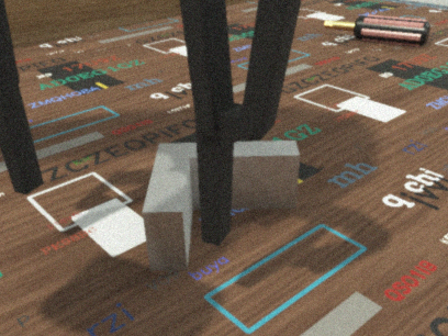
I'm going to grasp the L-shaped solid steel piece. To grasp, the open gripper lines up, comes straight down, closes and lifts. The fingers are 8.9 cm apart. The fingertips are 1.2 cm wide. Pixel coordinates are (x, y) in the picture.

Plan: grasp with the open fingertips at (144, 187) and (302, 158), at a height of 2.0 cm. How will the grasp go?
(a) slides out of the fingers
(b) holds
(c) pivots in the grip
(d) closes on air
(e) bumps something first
b
